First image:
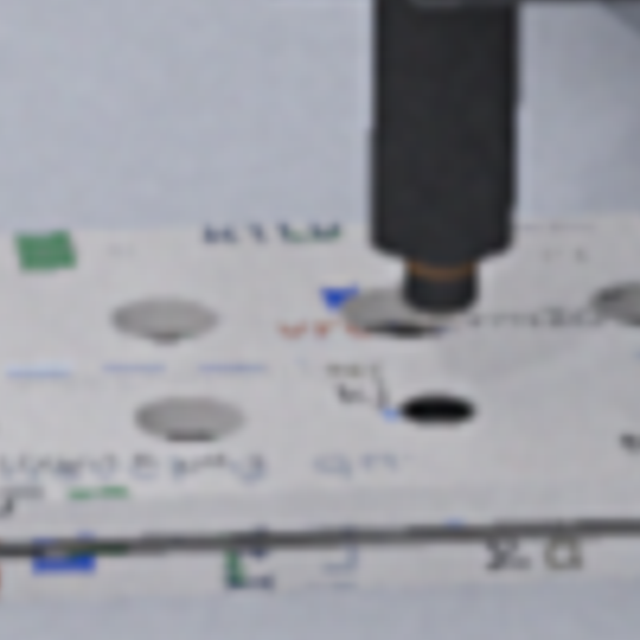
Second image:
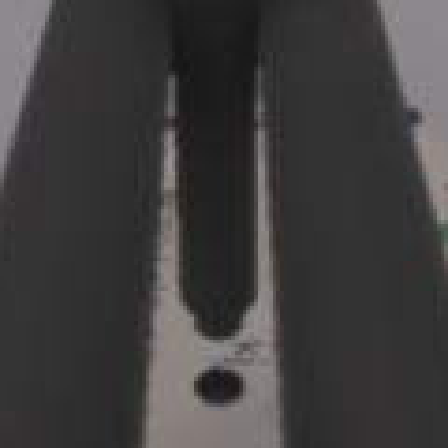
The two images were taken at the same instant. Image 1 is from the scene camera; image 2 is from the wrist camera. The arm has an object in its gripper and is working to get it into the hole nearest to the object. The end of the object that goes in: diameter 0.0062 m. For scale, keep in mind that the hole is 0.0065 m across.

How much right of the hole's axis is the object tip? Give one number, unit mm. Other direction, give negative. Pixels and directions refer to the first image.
0
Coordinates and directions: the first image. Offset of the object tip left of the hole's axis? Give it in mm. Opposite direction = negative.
0
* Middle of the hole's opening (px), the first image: (437, 410)
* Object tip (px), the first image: (439, 301)
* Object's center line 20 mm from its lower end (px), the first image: (445, 68)
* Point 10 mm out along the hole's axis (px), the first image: (440, 296)
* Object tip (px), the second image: (218, 323)
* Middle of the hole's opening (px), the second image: (219, 386)
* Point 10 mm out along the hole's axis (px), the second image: (218, 320)
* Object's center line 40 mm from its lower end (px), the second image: (214, 33)
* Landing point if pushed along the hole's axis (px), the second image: (219, 386)
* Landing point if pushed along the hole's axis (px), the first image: (437, 410)
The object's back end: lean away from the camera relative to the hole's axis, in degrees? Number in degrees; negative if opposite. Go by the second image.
0
